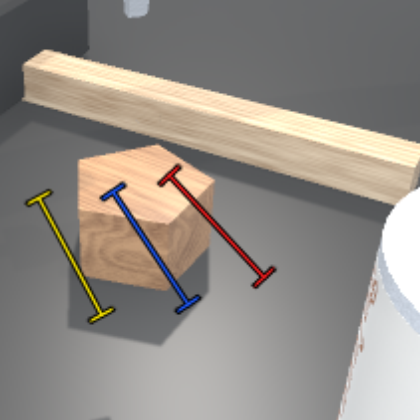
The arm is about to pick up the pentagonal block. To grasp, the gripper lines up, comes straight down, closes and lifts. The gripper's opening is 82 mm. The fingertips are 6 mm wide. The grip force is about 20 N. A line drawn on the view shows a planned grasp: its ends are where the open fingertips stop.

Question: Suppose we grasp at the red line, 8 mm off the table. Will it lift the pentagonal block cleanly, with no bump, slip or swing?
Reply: No.
